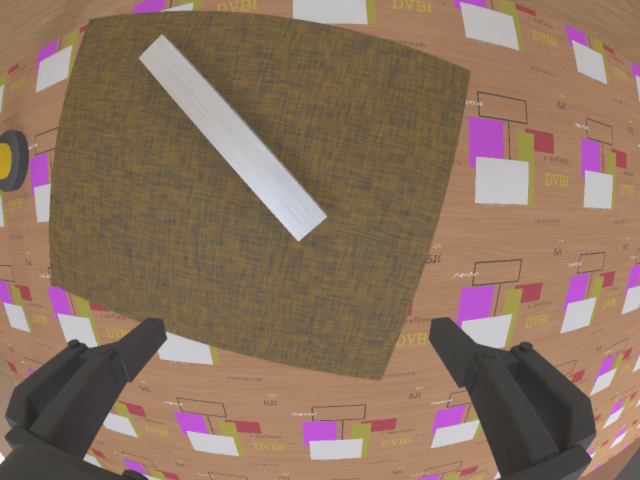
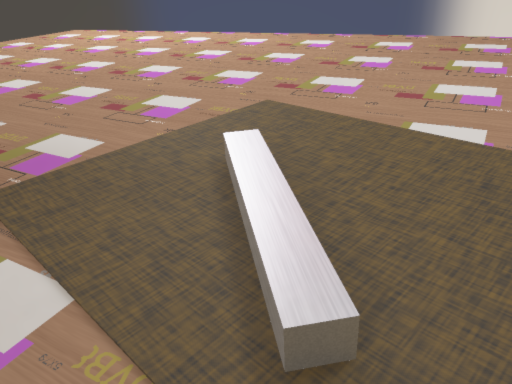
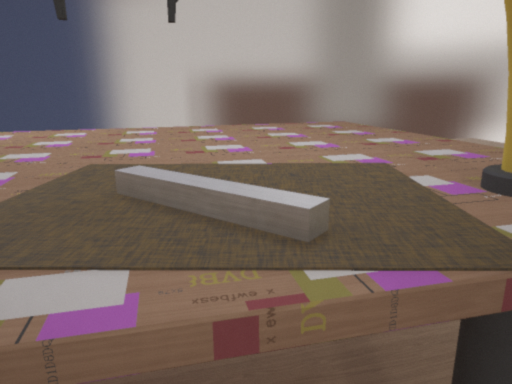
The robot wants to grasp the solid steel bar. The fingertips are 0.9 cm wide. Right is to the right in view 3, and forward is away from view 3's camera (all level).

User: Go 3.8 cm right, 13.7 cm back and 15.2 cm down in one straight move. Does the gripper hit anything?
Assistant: No.
